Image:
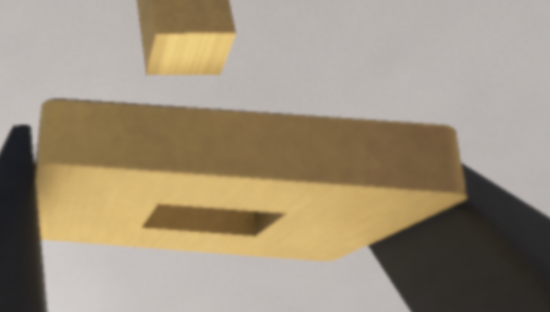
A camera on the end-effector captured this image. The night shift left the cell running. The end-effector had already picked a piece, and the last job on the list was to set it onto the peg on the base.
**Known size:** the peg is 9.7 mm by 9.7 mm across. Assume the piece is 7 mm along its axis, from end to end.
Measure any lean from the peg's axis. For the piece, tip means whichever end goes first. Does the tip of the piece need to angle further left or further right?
Further left
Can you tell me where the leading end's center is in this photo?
[207, 163]
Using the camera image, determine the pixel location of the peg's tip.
[189, 55]
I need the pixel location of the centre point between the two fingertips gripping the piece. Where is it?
[197, 176]
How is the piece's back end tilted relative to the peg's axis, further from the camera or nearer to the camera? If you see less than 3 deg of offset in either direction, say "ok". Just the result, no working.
further
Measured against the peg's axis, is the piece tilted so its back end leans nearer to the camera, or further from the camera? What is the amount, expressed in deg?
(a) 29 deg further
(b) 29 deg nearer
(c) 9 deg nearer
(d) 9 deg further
d
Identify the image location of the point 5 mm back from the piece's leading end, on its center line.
[209, 203]
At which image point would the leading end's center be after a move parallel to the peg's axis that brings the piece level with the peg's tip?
[194, 84]
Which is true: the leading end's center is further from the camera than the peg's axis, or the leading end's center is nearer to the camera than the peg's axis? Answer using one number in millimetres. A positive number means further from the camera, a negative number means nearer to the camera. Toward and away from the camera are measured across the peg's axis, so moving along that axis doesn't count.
7.6
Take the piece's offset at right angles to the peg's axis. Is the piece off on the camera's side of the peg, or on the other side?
the other side
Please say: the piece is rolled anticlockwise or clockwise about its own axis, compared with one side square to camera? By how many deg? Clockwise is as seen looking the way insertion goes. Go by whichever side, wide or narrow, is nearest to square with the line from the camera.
clockwise, 12 deg
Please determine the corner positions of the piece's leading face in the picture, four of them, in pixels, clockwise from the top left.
[41, 95], [463, 124], [326, 211], [32, 189]
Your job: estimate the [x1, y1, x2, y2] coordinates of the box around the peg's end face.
[146, 33, 236, 75]
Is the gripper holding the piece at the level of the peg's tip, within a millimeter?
no
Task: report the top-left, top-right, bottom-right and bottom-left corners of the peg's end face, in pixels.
[156, 34], [236, 33], [220, 74], [146, 75]
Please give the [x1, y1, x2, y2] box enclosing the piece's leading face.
[32, 95, 463, 211]
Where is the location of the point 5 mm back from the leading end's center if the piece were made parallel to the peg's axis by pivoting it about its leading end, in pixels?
[214, 201]
